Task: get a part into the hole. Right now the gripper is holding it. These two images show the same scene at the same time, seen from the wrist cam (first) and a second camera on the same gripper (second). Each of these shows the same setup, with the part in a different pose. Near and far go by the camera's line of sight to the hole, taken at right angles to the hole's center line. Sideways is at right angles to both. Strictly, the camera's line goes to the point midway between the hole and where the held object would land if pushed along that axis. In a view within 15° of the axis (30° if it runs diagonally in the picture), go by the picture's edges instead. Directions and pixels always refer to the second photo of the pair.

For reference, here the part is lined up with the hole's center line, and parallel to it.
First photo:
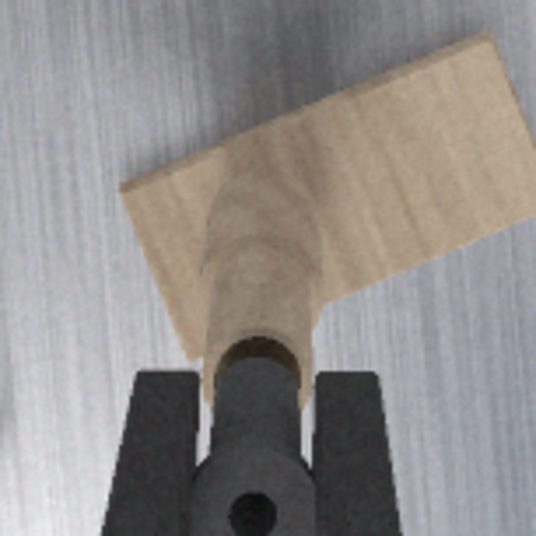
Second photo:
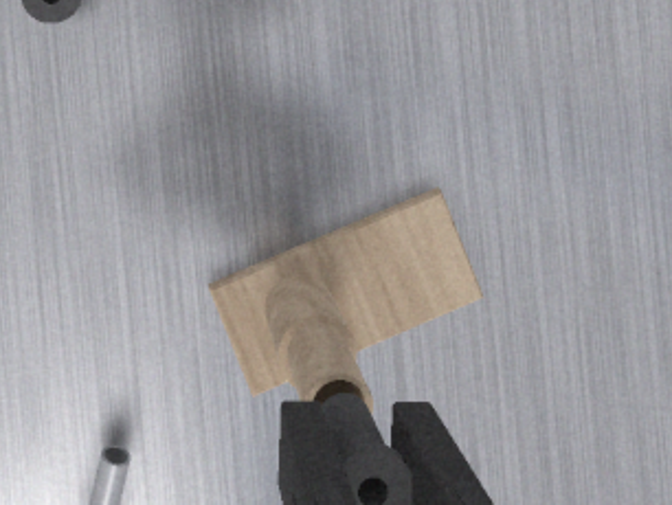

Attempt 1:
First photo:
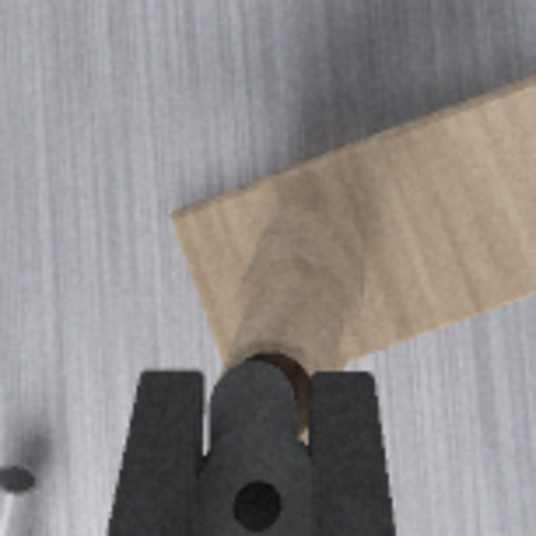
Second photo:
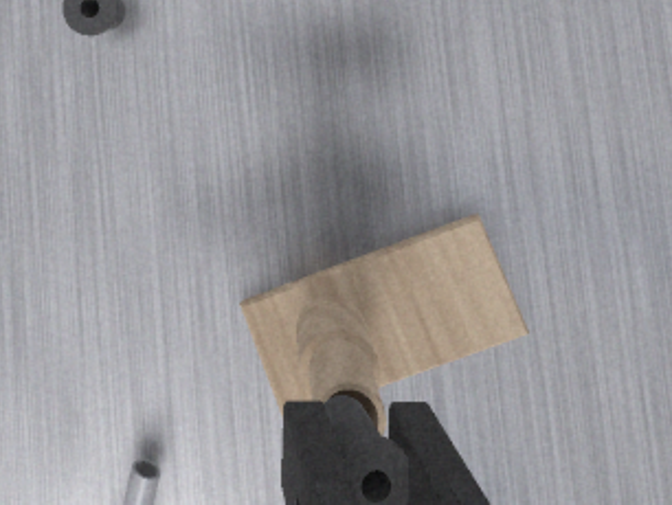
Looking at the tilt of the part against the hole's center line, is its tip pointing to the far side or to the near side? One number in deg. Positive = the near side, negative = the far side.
+3
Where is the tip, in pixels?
(341, 423)

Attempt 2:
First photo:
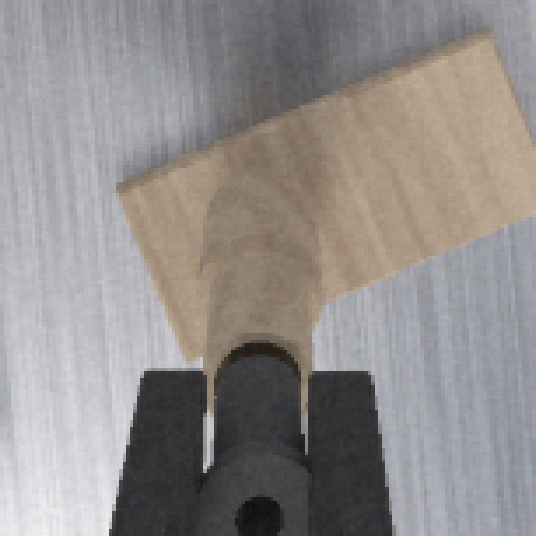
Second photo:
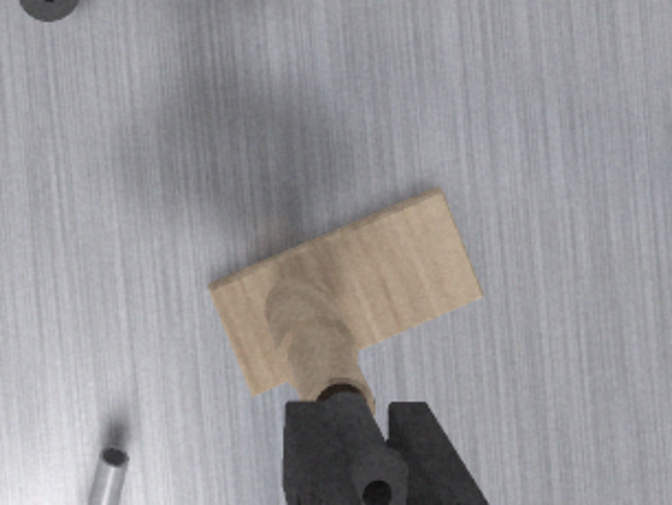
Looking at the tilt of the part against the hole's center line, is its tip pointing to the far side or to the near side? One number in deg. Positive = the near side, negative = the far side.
+2
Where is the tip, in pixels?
(344, 418)
